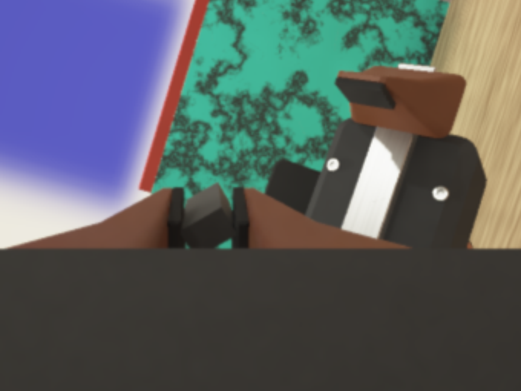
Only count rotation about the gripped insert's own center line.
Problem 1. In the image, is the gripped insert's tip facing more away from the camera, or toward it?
Away

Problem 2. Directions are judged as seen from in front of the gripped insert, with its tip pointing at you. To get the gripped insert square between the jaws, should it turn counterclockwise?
Yes
